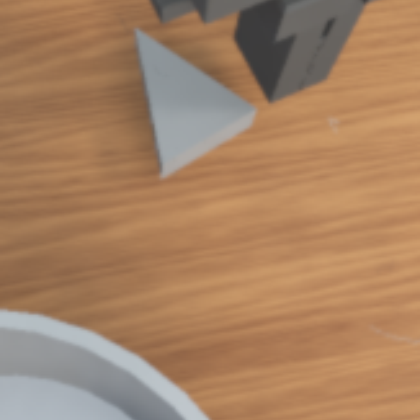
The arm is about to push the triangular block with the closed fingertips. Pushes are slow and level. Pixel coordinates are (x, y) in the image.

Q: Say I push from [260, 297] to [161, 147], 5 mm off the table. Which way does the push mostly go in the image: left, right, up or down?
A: up

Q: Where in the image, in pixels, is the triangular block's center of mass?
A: [183, 107]

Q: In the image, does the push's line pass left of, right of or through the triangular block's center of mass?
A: Left of it

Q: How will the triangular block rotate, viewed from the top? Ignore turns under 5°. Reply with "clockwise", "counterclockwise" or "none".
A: clockwise
